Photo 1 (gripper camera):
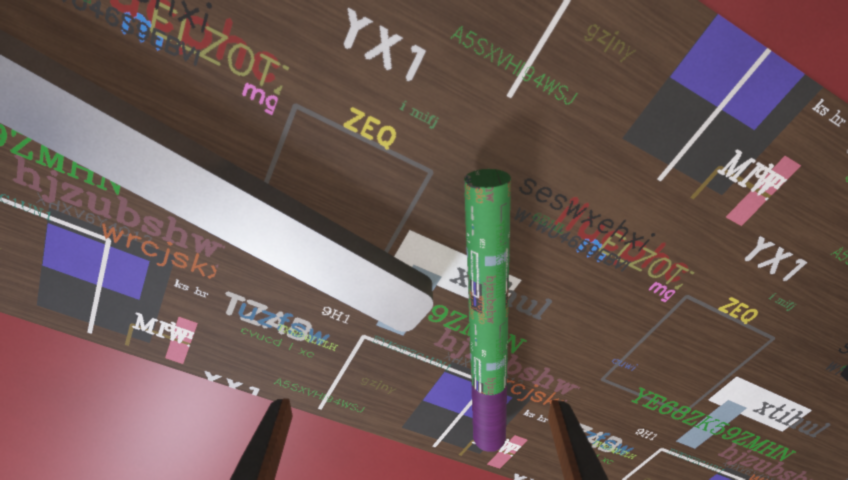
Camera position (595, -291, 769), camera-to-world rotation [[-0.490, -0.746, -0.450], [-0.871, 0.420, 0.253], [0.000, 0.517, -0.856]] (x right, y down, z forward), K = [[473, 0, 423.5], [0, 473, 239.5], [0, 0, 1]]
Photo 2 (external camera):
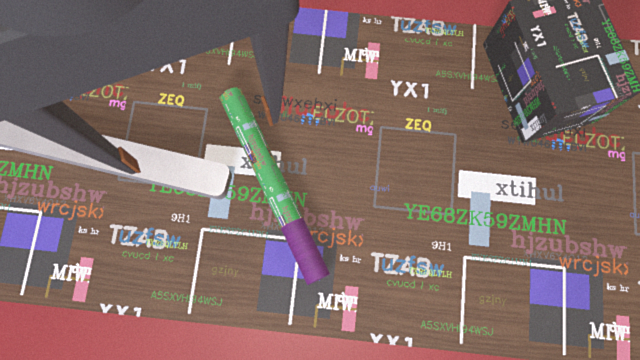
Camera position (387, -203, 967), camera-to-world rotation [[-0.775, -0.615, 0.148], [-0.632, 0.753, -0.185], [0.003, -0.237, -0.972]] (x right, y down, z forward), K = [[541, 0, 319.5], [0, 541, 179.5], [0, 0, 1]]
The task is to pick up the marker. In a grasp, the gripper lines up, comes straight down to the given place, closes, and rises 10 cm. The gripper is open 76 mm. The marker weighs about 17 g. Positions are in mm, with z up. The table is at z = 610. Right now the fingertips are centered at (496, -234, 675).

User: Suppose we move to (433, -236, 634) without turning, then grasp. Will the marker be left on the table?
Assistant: Yes

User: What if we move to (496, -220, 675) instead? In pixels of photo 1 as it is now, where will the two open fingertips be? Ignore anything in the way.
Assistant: (253, 422) and (505, 423)

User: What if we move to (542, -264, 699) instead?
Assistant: (234, 314) and (630, 317)

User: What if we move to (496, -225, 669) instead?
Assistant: (271, 400) and (515, 401)

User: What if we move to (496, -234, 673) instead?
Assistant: (292, 399) and (546, 400)

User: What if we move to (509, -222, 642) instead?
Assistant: (262, 319) and (480, 320)

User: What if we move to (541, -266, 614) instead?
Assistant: (324, 154) and (544, 156)
